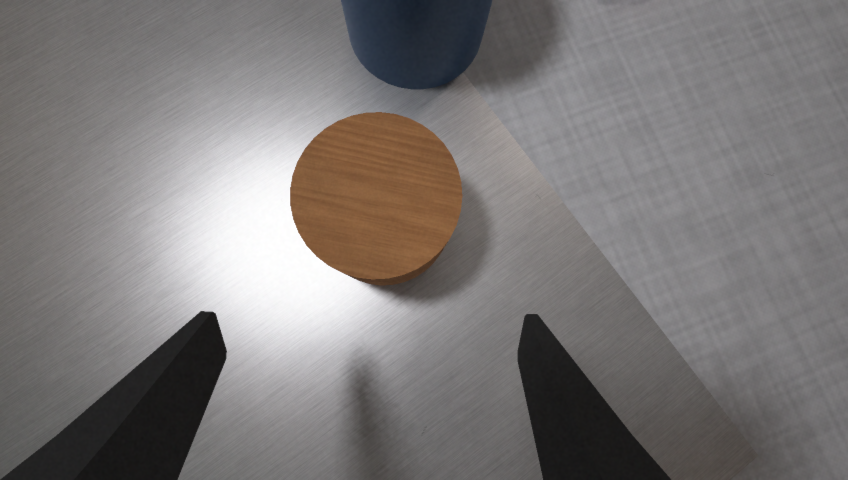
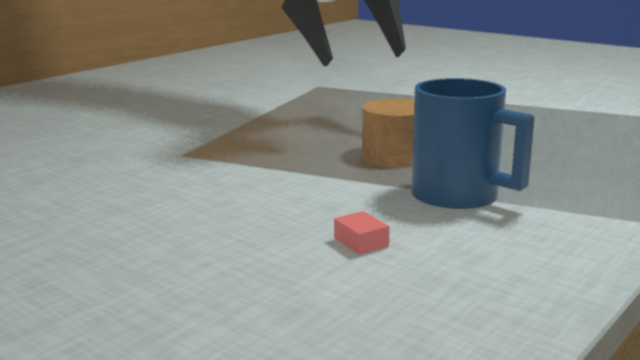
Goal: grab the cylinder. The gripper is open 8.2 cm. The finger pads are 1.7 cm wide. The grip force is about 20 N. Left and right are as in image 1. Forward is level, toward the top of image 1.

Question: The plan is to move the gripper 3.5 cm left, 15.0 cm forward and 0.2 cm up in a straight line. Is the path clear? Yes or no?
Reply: No
